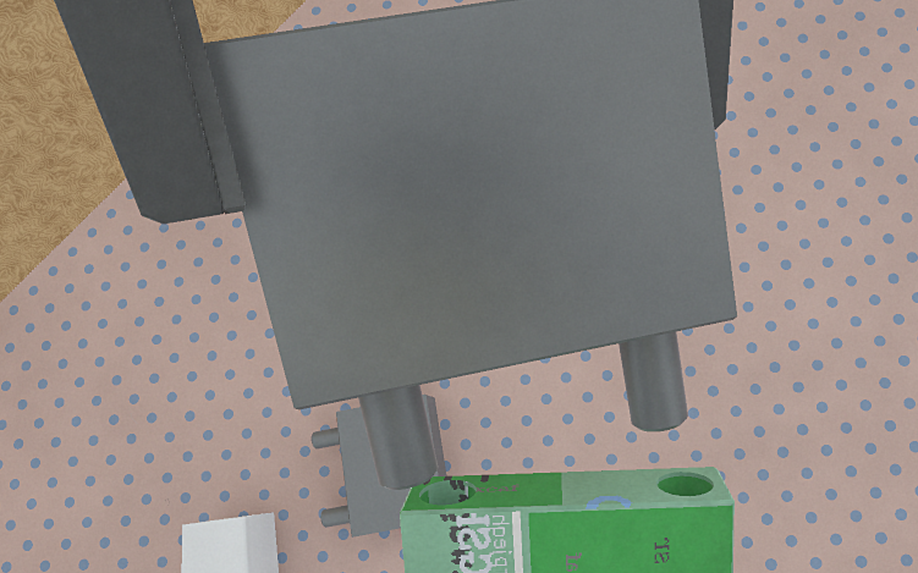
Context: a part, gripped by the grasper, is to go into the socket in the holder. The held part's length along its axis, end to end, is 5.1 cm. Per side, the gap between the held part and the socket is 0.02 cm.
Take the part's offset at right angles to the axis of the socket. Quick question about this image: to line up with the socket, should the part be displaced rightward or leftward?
It should be displaced rightward.

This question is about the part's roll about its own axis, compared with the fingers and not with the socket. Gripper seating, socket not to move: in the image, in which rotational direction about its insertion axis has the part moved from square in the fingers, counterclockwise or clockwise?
Clockwise

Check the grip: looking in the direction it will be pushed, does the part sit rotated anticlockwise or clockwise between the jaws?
It sits rotated clockwise between the jaws.

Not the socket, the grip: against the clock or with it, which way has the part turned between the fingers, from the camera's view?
with

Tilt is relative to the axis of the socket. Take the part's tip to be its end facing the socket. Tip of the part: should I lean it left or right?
Left.

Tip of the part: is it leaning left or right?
Right.

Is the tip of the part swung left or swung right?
It's swung right.

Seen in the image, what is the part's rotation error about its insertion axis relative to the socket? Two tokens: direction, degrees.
anticlockwise 8.5

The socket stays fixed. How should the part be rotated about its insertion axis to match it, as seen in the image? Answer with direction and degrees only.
clockwise 8.5 degrees

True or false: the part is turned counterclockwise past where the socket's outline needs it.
True

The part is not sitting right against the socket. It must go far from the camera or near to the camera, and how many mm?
Far from the camera, by 5.8 mm.

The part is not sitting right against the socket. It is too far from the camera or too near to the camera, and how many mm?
Too near to the camera, by 5.8 mm.
